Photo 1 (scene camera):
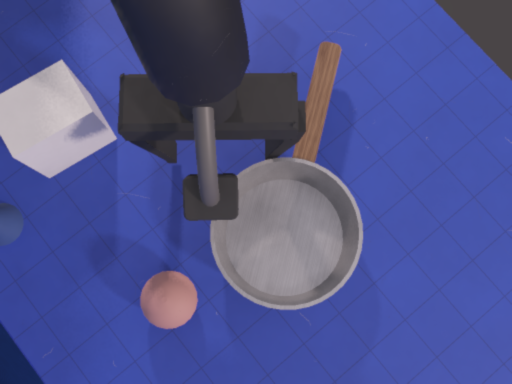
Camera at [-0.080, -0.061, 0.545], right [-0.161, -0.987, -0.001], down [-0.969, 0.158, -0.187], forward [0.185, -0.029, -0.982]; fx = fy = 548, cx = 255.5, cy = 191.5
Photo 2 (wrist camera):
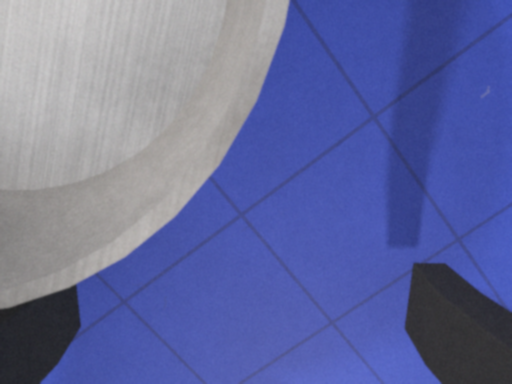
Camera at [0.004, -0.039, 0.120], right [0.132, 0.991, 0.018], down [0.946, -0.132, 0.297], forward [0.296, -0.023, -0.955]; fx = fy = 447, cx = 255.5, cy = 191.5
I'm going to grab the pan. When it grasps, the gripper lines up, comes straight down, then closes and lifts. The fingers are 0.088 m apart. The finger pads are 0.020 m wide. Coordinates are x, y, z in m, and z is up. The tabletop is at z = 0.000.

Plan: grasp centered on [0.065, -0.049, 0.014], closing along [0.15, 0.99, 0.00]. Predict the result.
The fingers miss it, and close on air.
